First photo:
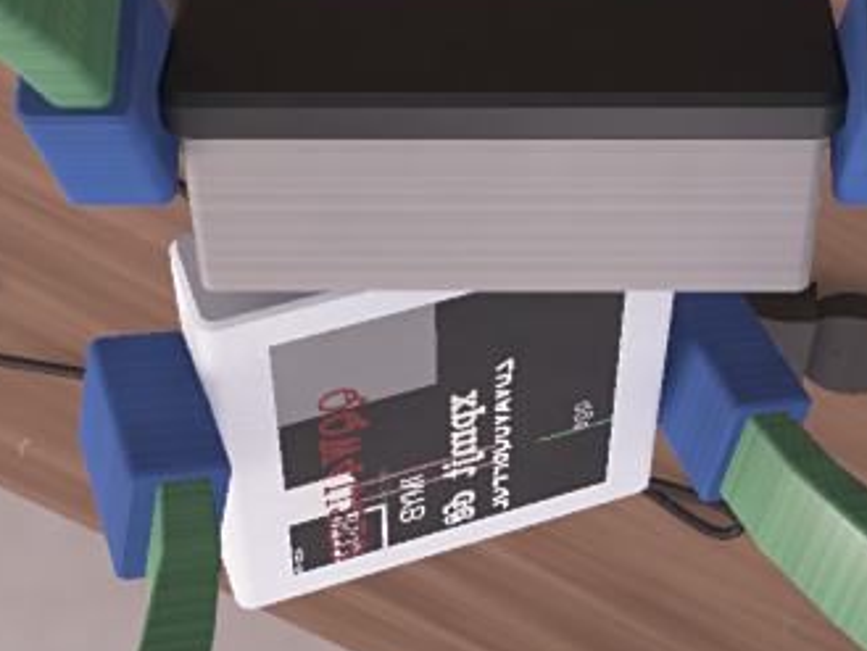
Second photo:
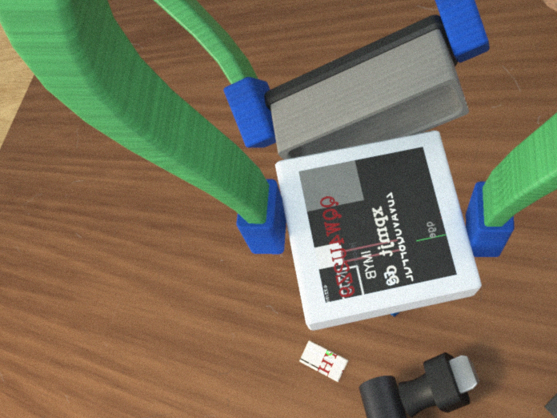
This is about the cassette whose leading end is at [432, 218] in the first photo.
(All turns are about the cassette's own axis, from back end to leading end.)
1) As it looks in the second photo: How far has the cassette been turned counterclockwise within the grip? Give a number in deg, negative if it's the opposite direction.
-2
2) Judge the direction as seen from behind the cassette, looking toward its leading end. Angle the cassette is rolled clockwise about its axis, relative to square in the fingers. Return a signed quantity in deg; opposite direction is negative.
+2
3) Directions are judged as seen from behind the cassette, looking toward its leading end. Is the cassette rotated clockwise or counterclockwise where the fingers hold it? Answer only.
Clockwise
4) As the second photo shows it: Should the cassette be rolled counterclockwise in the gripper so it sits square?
Yes
